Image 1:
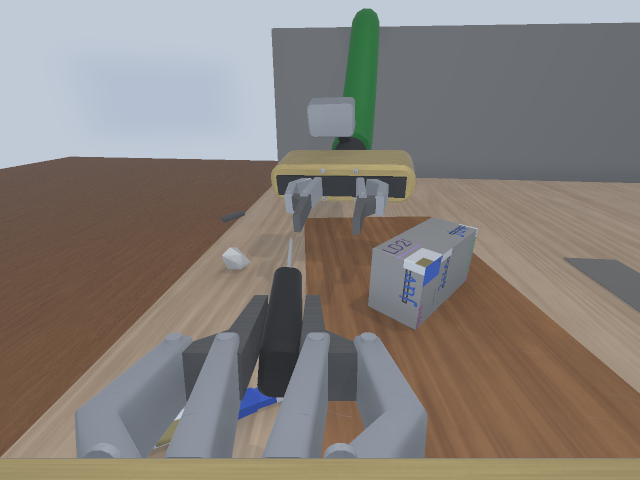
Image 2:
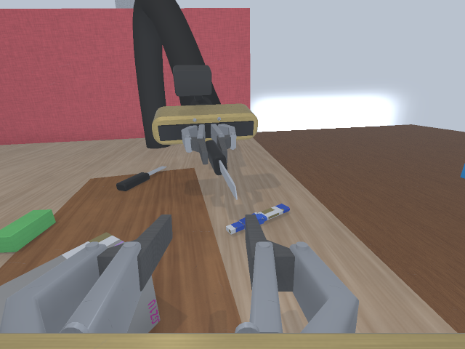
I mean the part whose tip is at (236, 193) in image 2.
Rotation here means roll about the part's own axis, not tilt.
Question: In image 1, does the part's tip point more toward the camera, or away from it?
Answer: Away
